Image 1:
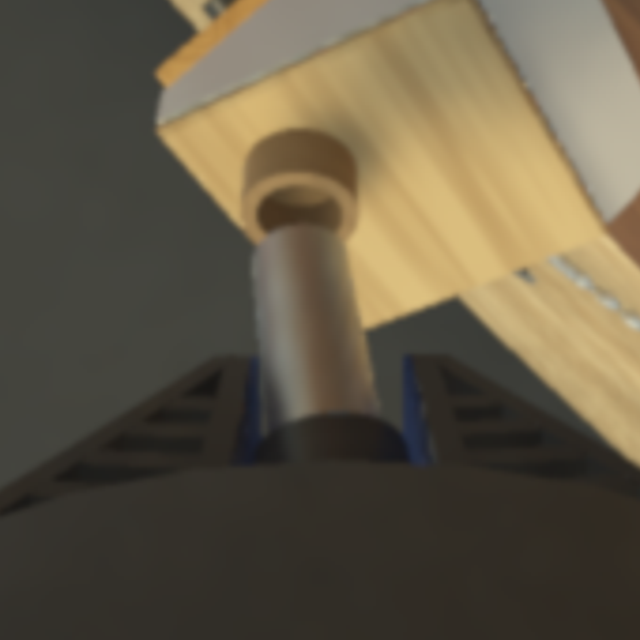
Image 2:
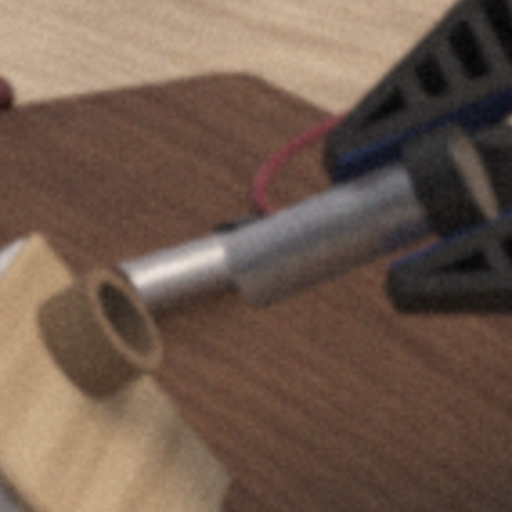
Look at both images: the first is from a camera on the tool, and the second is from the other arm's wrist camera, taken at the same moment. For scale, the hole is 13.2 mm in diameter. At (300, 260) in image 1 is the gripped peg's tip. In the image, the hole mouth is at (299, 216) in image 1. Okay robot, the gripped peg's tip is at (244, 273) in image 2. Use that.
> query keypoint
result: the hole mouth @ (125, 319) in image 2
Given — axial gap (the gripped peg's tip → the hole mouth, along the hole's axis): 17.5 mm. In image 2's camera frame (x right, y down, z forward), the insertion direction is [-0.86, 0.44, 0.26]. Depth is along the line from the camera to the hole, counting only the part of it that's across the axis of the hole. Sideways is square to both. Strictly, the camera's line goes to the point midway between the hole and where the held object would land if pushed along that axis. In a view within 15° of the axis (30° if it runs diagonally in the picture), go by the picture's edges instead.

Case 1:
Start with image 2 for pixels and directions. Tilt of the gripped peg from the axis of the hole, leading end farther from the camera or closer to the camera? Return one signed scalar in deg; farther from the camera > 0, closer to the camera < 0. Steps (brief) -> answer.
If it were straight, the gripped peg would be seen about 70° from end-on
It's seen about 73° from end-on
Its tail end leans 73 - 70 = 3° farther from the camera, so its leading end points closer to the camera
So: -3
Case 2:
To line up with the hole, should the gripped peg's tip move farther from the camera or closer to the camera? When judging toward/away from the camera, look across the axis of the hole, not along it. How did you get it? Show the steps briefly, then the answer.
Image 2: leading end at (244, 273), hole at (125, 319)
Image 1: leading end at (300, 260), hole at (299, 216)
Let g be the gap along the axis, d the offset away from image 2's camera, and s the offset downward in image 2
s ≈ 3.3 mm
In image 2 it looks 19.5 mm out along the axis: 0.92 g + 0.39 d = 19.5
In image 1 it looks 5.8 mm out along the axis: 0.71 g - 0.67 d - 0.23 s = 5.8
Solving: g = 17.5 mm, d = 8.7 mm
So: Closer
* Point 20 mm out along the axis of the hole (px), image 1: (297, 319)
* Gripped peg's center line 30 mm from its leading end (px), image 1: (327, 442)
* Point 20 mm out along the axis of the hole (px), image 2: (229, 256)
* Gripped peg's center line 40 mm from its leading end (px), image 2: (472, 174)
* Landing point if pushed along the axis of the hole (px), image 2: (155, 325)
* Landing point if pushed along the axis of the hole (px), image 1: (302, 171)
